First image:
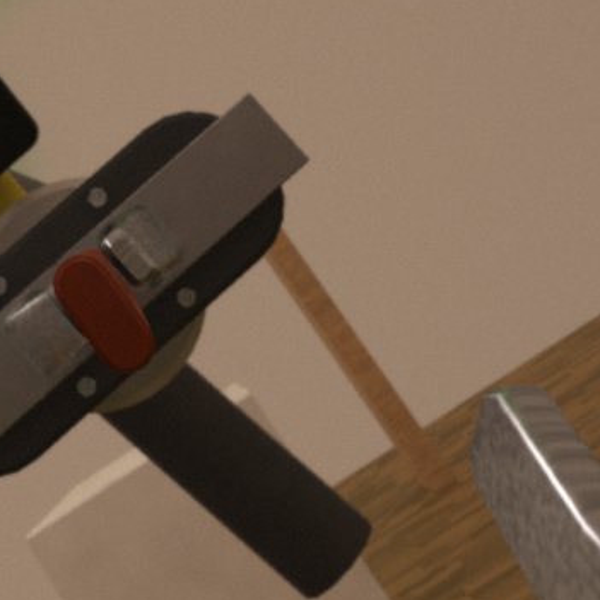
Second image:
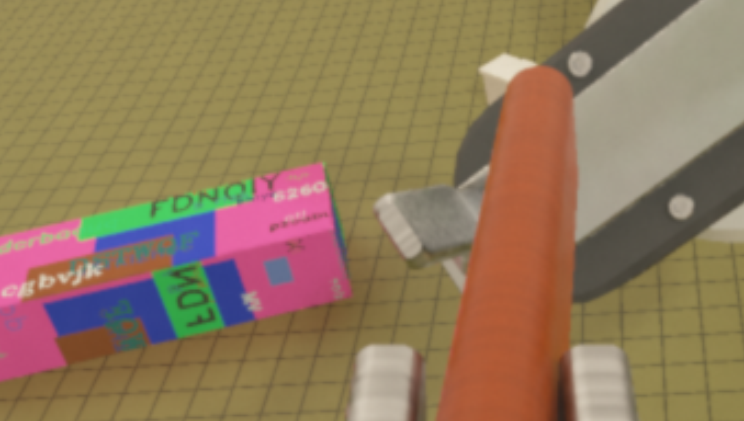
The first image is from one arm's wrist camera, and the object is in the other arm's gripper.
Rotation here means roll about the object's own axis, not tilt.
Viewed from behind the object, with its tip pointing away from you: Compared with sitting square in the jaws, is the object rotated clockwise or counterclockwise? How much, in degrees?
Counterclockwise, 5°
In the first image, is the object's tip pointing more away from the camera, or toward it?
Toward
